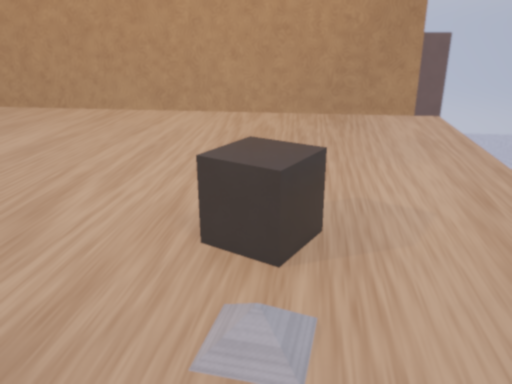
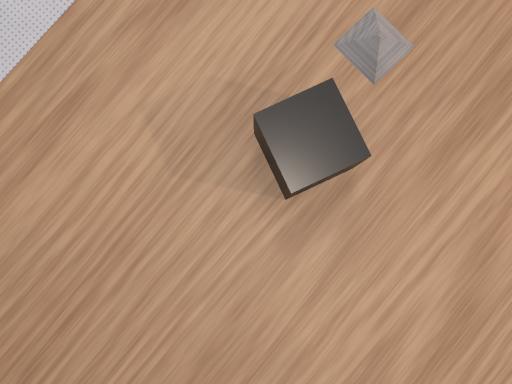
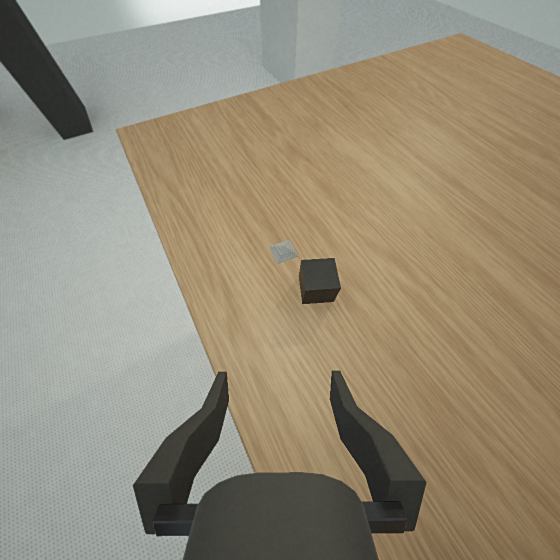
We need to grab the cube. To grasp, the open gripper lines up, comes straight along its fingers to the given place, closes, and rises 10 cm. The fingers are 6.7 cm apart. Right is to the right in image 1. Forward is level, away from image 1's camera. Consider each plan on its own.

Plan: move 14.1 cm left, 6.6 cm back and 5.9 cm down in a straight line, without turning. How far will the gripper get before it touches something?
All the way

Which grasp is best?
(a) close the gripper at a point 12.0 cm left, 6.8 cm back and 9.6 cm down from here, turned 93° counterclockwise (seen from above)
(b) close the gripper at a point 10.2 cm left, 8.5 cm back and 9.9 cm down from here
(a)

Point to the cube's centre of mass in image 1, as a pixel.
[263, 195]
